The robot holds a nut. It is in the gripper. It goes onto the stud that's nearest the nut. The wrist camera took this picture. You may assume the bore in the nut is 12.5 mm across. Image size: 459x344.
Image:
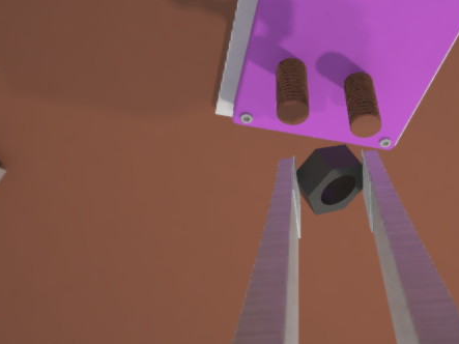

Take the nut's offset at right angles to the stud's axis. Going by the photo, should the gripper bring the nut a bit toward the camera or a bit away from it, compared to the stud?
A bit toward the camera, 2.7 mm.

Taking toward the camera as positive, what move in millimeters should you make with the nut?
2.7 mm

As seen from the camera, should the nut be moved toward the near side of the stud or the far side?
near

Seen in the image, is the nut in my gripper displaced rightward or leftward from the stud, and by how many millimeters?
Rightward, 8.6 mm

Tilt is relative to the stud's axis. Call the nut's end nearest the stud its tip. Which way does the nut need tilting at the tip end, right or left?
Right

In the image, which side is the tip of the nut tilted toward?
Left

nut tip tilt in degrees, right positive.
-26
